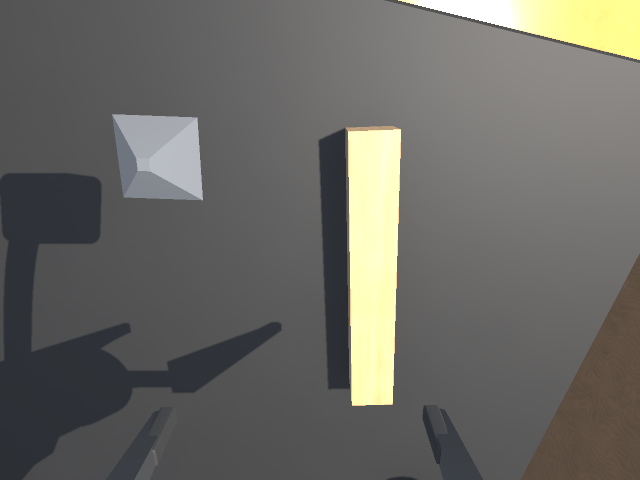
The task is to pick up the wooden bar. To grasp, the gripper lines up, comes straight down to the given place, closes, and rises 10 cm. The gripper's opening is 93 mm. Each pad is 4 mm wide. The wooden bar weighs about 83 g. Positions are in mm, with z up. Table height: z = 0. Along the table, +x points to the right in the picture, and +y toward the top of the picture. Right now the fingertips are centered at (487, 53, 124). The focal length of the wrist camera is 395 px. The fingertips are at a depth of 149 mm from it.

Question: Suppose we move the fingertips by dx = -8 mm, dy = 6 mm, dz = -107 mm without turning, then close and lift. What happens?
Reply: A finger hits the wooden bar on the way in.
